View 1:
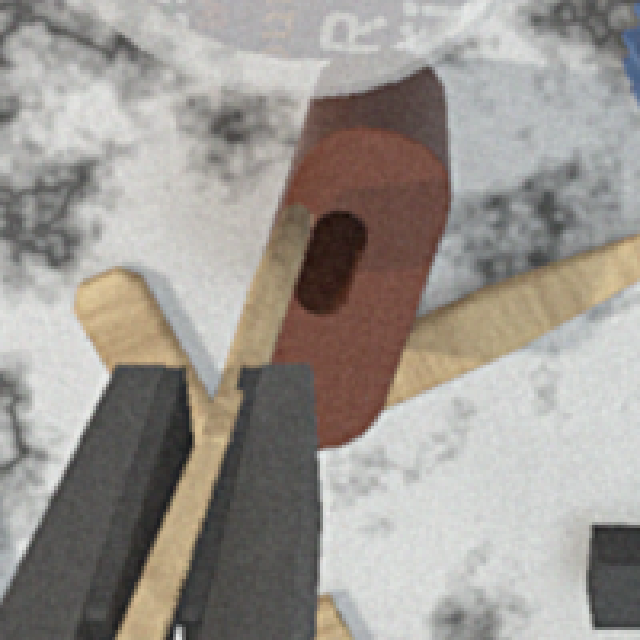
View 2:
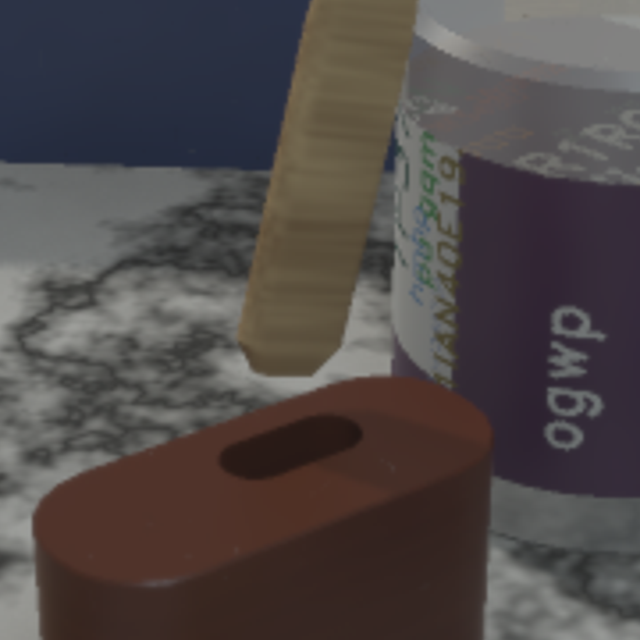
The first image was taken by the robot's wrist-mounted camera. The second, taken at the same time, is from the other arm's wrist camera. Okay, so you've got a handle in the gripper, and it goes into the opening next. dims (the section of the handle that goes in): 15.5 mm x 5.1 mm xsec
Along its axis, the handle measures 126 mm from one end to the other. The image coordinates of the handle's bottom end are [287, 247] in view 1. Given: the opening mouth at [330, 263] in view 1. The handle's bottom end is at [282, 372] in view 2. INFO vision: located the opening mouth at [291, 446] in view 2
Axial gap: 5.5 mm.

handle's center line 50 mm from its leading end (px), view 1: [251, 348]
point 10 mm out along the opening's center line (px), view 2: [290, 376]
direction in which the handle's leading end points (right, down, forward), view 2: [-0.22, 0.94, 0.25]
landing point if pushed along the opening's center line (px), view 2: [283, 409]
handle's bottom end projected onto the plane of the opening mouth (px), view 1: [291, 229]
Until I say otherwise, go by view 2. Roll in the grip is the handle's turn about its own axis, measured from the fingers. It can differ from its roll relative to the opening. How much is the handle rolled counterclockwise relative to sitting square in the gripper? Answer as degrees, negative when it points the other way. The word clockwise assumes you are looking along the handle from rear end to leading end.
-17
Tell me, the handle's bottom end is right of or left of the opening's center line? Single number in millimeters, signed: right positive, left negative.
-1.0
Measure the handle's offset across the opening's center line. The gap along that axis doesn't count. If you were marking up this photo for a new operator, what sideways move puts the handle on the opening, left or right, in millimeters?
Right, 1.0 mm
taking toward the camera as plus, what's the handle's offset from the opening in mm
-8.9 mm
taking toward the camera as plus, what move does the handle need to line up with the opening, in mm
+8.9 mm
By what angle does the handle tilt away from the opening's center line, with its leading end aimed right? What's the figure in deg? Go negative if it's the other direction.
-13
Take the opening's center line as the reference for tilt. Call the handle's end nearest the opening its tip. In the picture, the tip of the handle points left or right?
left
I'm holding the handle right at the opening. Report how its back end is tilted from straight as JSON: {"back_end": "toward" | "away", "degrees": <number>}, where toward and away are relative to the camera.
{"back_end": "away", "degrees": 13}
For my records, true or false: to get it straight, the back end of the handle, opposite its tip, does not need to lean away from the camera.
True
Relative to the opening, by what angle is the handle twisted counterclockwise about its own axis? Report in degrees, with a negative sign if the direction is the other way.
-1
